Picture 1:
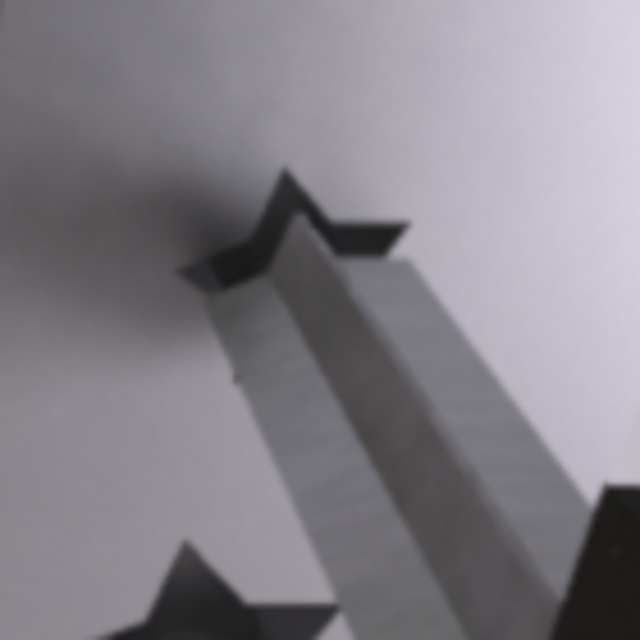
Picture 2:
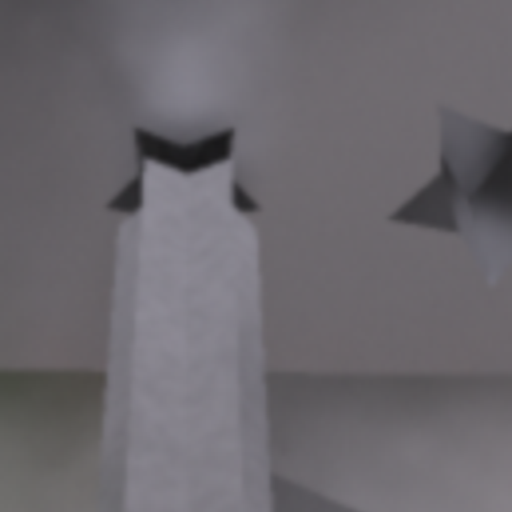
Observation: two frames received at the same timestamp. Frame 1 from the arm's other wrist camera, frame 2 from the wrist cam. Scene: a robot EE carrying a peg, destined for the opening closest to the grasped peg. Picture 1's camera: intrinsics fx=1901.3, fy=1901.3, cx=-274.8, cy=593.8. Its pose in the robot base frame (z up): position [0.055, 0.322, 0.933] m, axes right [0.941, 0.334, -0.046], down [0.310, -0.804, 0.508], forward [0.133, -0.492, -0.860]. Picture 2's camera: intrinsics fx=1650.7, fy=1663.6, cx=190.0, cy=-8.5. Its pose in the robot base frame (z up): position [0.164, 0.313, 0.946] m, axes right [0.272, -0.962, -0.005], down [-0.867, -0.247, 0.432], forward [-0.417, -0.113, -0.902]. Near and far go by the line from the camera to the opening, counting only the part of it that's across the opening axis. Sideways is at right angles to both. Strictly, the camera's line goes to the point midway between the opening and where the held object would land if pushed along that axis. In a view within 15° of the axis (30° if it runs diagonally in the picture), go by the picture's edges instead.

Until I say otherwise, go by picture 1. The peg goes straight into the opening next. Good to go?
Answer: Yes. It's lined up and straight, so guide it straight in.
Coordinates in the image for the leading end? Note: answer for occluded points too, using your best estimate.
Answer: (304,305)
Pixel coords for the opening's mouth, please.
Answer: (296,281)
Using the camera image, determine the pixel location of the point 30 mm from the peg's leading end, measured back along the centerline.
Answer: (460,578)
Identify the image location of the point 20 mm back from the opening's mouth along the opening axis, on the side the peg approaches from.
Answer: (386,437)
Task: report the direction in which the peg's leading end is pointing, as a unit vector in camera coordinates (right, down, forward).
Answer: [0.05, -0.51, 0.86]
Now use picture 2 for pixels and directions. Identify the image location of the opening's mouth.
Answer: (183,186)
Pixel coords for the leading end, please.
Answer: (187,204)
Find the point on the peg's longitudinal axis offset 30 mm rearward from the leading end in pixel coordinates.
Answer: (184,464)
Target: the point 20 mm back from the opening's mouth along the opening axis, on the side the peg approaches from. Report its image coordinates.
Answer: (181,339)
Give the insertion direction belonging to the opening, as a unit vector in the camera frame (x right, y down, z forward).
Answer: [0.01, -0.43, 0.90]
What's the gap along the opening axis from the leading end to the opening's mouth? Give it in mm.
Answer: 2.6 mm
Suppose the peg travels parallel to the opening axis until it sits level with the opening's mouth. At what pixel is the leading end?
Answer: (188,186)
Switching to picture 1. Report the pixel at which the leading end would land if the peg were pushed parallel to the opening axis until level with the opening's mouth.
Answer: (294,287)
